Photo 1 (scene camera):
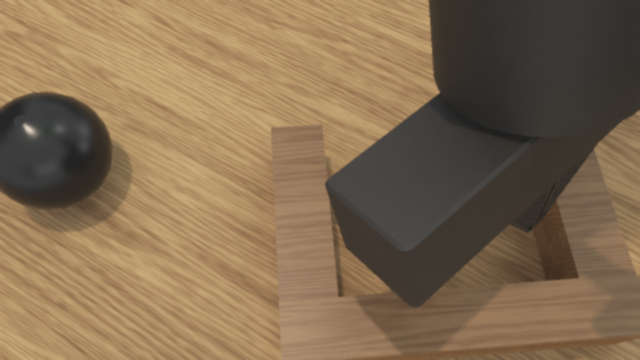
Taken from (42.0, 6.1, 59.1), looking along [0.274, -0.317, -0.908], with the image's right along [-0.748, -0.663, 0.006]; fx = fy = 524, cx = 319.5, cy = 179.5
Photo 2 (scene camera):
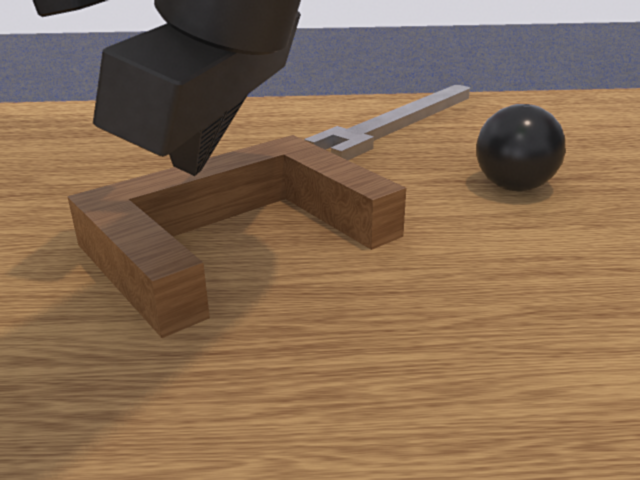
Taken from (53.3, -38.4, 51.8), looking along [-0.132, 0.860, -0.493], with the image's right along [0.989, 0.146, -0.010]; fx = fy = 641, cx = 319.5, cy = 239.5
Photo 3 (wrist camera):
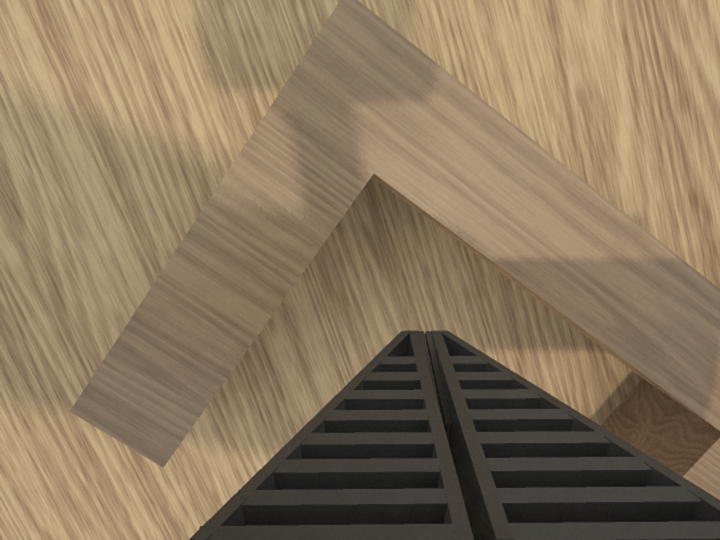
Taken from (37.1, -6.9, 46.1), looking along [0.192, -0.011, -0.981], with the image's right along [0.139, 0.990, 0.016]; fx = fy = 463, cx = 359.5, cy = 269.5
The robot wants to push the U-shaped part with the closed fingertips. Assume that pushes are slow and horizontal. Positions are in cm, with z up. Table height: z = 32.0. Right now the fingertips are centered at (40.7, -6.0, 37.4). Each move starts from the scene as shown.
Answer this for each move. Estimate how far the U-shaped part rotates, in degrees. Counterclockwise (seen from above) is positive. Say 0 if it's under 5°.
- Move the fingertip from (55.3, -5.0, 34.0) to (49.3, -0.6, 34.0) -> 16
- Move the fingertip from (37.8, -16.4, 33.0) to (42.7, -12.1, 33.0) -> 19
